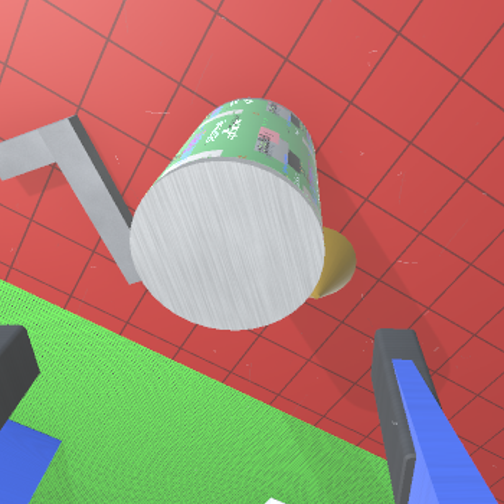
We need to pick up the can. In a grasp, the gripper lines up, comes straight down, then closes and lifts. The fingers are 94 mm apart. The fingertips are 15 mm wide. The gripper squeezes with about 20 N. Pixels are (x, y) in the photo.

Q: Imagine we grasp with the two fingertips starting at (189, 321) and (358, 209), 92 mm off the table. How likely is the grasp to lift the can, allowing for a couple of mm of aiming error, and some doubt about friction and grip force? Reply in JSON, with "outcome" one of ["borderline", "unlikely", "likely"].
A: {"outcome": "borderline"}
